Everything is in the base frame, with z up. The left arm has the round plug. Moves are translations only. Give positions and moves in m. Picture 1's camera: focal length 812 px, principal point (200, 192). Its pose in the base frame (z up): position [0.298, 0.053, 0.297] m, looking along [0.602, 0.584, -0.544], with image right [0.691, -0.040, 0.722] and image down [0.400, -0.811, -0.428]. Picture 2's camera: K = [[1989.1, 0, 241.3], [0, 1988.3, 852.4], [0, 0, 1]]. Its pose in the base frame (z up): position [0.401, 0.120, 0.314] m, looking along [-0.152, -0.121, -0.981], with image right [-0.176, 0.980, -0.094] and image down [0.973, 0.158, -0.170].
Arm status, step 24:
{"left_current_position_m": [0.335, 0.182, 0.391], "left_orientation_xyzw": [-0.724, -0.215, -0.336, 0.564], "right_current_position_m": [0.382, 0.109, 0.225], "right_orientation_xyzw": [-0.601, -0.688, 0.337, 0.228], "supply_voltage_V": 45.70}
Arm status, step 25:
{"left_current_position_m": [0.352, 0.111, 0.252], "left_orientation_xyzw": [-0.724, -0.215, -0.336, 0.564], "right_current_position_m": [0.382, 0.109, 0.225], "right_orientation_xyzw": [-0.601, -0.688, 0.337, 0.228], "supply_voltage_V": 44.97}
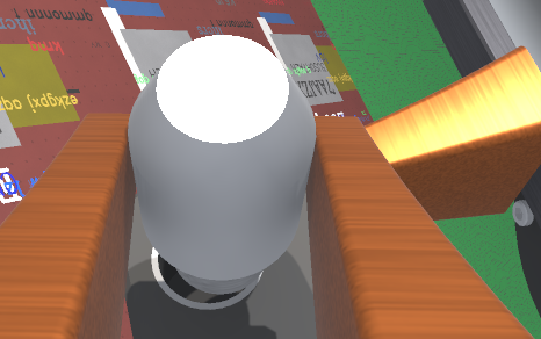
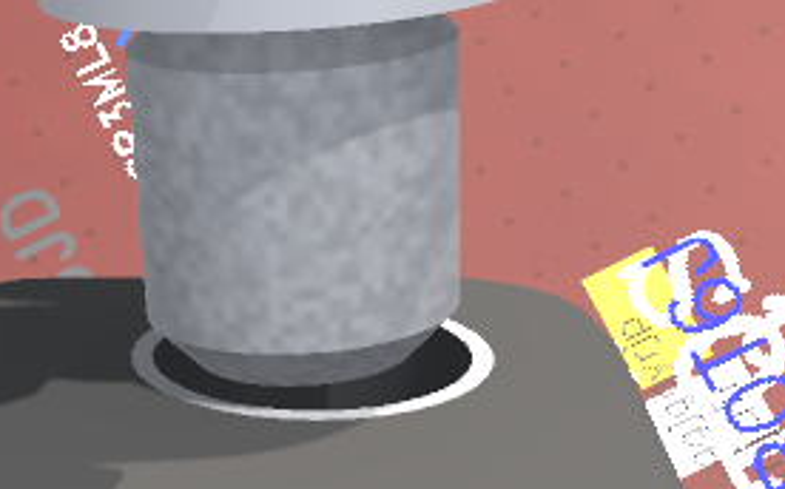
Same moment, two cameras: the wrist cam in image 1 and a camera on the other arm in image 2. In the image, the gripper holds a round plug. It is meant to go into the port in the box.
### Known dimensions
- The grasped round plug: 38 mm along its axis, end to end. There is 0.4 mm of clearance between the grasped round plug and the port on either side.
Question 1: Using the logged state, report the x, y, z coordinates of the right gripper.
[0.382, 0.109, 0.225]
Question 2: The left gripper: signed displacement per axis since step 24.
[0.017, -0.071, -0.139]
